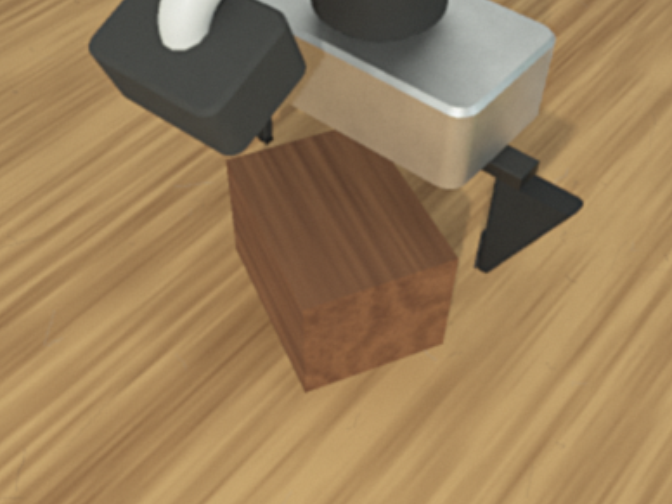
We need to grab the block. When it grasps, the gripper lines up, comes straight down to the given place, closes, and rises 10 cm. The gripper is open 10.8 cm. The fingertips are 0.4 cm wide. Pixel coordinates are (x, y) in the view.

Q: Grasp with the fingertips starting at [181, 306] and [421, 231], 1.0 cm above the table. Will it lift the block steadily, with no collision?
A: Yes.
